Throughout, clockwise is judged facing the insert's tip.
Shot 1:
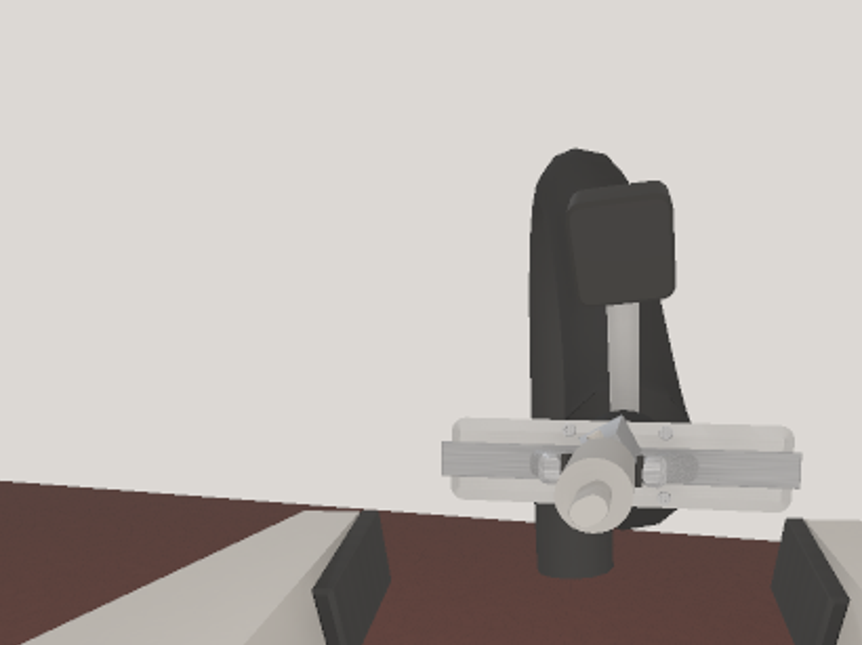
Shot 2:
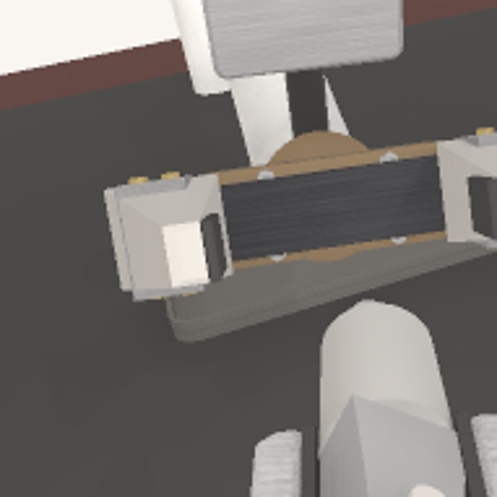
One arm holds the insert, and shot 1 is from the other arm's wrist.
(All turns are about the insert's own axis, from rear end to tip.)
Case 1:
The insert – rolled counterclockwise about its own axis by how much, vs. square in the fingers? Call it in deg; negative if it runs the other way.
29
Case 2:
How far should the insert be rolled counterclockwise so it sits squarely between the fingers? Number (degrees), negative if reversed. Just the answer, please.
-29
